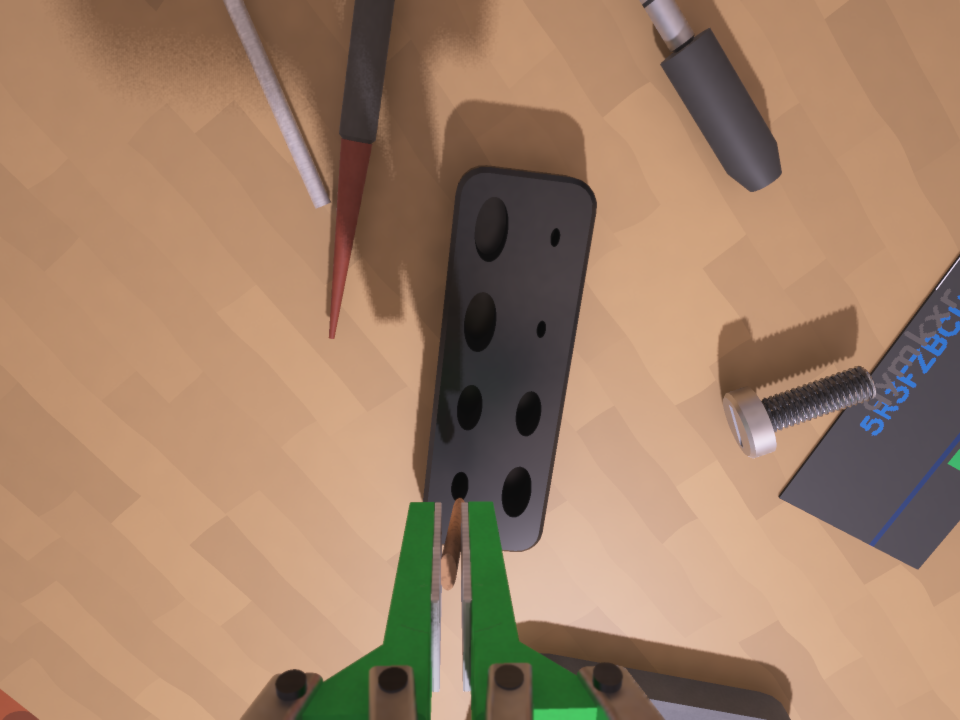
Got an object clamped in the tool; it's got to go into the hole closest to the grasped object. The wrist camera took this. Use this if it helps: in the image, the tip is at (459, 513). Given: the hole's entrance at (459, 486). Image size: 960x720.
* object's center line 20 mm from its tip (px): (452, 548)
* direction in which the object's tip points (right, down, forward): [0.04, -0.17, 0.99]
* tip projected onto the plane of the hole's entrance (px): (460, 487)
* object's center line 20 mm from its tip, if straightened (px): (458, 559)
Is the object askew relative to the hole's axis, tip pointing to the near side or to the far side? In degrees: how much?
8° to the far side
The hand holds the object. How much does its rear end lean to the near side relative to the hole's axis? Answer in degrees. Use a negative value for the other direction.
8
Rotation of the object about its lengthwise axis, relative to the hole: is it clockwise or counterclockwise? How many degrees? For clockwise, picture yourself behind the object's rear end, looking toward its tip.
6° counterclockwise
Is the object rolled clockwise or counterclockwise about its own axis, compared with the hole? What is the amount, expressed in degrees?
6° counterclockwise
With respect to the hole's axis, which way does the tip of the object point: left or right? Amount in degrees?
4° right
